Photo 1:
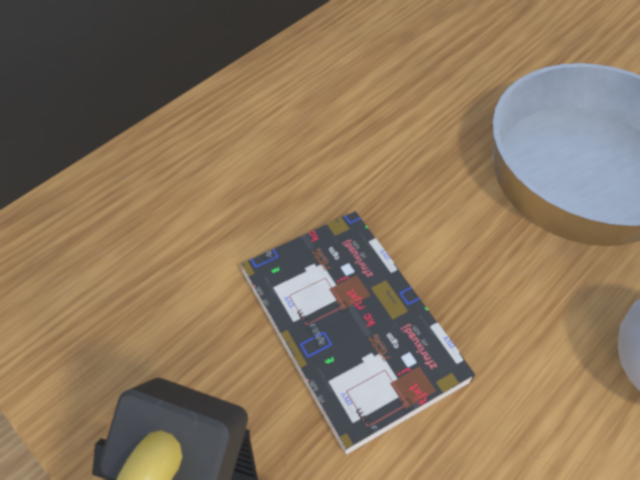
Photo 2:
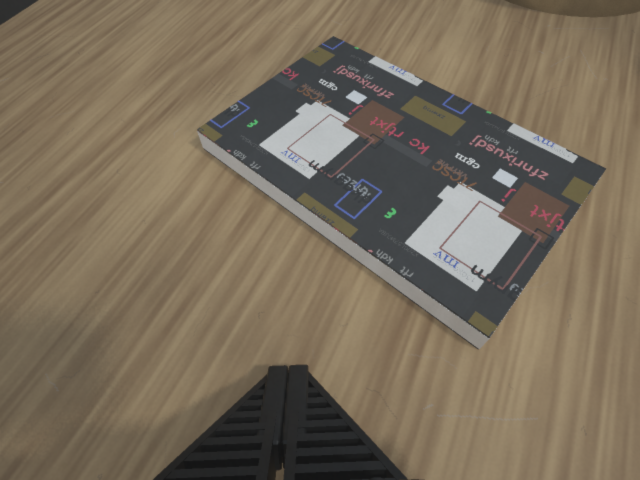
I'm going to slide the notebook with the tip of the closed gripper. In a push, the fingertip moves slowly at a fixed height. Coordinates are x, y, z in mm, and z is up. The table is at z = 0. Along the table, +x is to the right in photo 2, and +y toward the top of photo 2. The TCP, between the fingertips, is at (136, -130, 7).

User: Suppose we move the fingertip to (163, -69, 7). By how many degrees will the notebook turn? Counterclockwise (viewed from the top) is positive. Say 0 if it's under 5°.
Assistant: 0
